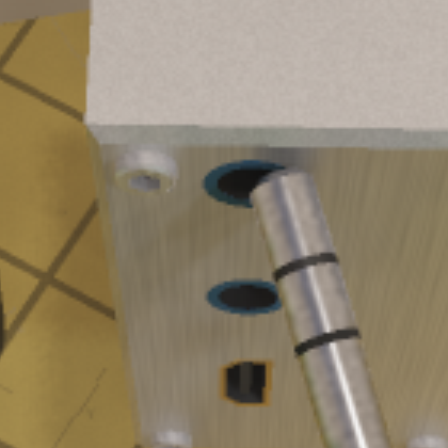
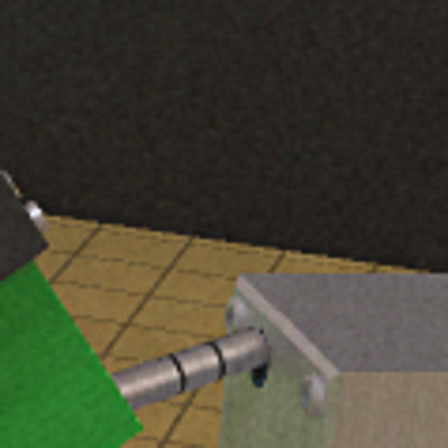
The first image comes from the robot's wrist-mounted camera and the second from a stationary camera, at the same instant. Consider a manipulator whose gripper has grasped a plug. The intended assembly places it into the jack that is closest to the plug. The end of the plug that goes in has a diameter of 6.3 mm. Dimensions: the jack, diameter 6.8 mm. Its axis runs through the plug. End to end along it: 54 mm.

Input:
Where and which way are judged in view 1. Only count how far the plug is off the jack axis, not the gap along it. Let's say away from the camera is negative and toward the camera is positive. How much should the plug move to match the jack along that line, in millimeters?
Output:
-3 mm
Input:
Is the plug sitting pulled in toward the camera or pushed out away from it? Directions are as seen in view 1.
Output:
Pulled in toward the camera, 3 mm.
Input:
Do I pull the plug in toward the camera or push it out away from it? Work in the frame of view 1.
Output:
Push it out away from the camera, 3 mm.
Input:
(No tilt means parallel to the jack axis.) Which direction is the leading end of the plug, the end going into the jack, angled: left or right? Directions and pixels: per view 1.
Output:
left
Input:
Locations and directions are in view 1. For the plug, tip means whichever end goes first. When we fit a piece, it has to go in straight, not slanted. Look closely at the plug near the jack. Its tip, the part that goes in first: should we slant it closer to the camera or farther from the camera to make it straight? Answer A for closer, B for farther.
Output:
B
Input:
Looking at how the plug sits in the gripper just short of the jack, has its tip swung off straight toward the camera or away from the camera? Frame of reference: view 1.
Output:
Its tip has swung 11° toward the camera.
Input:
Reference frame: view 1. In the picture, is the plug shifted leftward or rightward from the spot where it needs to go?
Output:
It's shifted rightward.
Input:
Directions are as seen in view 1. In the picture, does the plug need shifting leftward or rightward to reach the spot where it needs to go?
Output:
It needs shifting leftward.
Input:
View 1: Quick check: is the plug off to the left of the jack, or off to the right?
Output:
It's off to the right.
